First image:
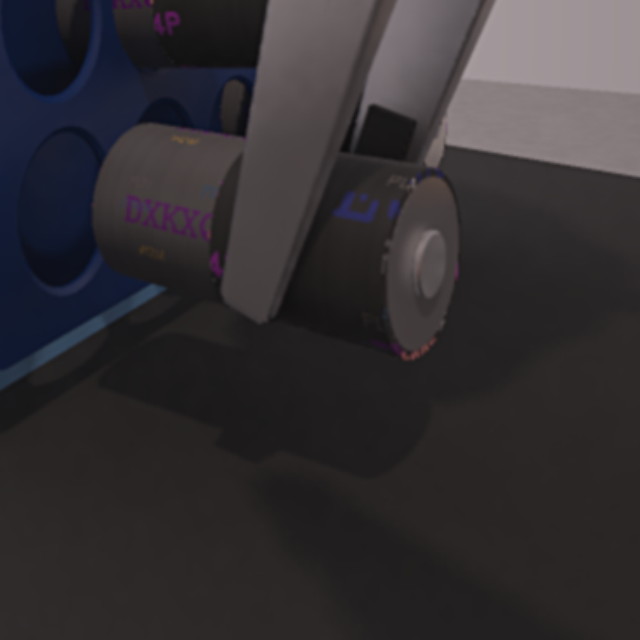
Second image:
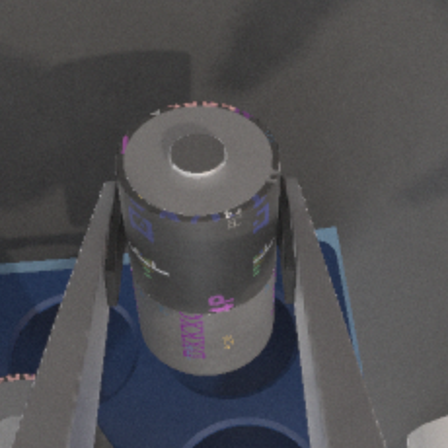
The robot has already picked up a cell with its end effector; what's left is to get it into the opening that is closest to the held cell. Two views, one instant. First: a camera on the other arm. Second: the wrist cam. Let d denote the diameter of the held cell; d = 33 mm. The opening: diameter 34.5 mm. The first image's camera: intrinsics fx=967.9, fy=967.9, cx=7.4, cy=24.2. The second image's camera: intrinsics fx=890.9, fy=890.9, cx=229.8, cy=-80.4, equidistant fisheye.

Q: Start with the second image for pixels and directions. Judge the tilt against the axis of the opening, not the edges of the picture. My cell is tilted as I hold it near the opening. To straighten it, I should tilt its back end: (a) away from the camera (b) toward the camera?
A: b
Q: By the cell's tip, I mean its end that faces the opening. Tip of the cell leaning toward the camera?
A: Yes
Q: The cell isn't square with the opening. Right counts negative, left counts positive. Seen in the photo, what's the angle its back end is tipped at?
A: -7°
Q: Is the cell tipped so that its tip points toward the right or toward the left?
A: Its tip points toward the left.
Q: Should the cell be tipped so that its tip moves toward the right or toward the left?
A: Its tip should move toward the right.
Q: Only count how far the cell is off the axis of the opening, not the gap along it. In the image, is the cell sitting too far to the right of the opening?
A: No
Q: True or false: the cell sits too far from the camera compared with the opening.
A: False
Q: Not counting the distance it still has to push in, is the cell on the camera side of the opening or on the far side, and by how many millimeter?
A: On the camera side, 2 mm.
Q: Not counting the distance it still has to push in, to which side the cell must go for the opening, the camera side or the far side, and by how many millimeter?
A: To the far side, 2 mm.
